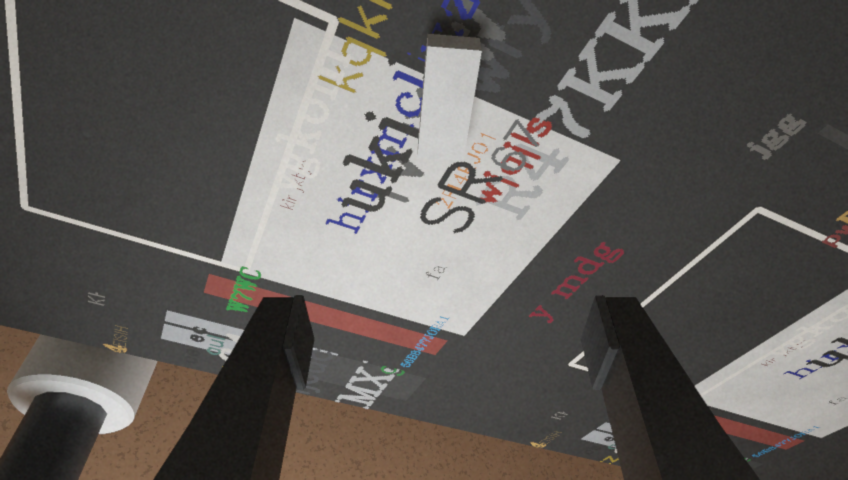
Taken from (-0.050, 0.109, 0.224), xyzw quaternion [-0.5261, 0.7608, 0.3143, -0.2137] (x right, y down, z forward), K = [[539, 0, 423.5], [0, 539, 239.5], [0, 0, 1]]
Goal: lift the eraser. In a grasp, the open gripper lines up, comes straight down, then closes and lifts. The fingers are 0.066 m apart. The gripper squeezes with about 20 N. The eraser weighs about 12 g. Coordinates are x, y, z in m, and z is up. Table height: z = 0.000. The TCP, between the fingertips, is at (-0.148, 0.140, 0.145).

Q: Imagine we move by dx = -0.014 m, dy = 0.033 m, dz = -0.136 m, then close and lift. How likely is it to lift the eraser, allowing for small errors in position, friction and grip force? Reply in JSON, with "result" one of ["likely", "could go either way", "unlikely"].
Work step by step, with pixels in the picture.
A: Open fingertips: (308, 106) and (454, 106)
Their height above the table: 0.009 m
Way in: a finger hits the eraser at (458, 125).
Answer: {"result": "unlikely"}

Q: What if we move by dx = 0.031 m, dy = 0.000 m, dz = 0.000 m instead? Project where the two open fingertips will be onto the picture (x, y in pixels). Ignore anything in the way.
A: (235, 227) and (564, 227)

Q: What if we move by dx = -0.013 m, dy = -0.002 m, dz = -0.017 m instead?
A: (349, 294) and (589, 294)

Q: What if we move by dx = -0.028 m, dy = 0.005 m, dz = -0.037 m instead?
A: (355, 277) and (560, 277)

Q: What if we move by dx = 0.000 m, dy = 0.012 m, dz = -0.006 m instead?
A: (272, 308) and (534, 308)

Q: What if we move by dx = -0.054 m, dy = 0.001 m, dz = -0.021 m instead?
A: (396, 360) and (595, 360)

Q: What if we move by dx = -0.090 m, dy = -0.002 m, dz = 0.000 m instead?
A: (443, 463) and (634, 464)

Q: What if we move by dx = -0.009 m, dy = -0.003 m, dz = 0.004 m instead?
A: (338, 350) and (610, 350)
